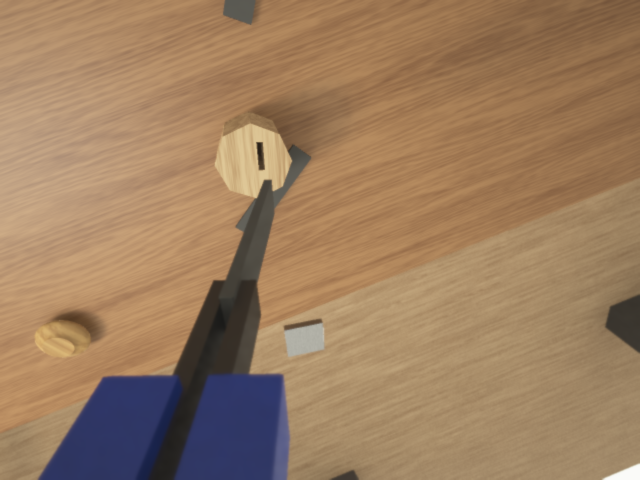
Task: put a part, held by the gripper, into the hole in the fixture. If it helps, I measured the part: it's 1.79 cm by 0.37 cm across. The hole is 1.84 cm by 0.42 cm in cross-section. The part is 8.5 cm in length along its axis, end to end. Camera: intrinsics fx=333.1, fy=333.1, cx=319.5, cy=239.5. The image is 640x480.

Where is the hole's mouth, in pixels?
[260, 156]

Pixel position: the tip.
[269, 196]

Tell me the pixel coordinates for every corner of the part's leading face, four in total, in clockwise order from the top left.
[263, 179], [271, 179], [274, 213], [267, 213]

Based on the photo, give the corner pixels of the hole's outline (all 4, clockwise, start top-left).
[256, 142], [262, 141], [265, 170], [258, 170]

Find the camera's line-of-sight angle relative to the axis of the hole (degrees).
16°

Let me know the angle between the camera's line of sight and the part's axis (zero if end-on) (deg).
25°

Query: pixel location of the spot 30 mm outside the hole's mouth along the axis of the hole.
[264, 171]

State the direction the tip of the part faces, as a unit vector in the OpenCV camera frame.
[-0.01, -0.51, 0.86]

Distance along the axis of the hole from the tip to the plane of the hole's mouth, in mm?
62.1 mm

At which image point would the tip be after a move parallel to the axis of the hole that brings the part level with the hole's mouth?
[261, 160]

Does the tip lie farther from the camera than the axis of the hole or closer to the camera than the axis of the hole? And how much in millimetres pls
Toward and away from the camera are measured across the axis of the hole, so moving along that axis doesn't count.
Farther, 2.5 mm

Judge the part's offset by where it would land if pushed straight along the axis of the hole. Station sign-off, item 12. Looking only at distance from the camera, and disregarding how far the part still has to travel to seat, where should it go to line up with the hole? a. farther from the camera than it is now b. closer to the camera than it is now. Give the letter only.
b

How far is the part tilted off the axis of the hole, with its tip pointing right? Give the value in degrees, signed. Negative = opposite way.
12

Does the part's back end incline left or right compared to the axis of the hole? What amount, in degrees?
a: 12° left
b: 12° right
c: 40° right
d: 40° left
a

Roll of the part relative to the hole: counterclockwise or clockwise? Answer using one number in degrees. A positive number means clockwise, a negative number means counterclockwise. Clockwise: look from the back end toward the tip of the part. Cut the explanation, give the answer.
-1
